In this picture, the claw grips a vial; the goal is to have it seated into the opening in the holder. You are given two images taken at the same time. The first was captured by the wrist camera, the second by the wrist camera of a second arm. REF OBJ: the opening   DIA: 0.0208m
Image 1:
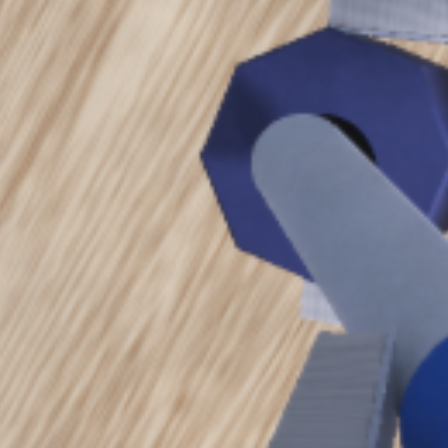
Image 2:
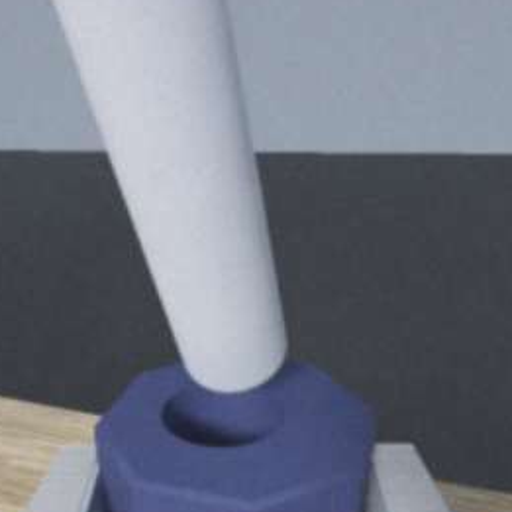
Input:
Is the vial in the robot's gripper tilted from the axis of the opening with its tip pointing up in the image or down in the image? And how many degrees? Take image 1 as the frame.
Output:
up, 11 degrees
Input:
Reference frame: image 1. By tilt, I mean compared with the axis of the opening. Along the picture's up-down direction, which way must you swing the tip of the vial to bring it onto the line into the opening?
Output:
Downward
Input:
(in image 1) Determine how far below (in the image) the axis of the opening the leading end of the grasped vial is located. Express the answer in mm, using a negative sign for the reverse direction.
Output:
-2.3
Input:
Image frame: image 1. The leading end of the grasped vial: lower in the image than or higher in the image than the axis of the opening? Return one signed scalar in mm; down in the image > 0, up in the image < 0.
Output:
-2.3
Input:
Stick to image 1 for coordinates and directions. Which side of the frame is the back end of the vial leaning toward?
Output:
Right
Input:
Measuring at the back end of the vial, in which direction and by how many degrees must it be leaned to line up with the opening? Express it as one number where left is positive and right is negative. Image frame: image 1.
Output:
+25°
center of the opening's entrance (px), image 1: (320, 170)
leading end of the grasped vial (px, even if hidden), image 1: (299, 160)
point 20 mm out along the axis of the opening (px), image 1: (291, 176)
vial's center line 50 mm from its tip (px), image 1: (367, 246)
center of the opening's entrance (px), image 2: (222, 412)
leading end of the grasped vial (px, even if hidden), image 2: (235, 351)
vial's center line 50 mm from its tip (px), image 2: (165, 84)
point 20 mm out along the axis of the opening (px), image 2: (221, 302)
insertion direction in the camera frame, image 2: [0.00, 0.91, 0.41]
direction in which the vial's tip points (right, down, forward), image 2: [0.16, 0.63, 0.76]
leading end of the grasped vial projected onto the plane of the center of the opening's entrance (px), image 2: (235, 408)
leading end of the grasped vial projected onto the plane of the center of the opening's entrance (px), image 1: (315, 158)
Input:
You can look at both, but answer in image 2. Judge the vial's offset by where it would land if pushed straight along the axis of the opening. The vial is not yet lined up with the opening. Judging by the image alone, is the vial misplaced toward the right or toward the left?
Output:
Toward the right
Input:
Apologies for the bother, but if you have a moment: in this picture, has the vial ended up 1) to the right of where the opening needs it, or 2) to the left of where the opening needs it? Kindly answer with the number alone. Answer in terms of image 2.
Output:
1
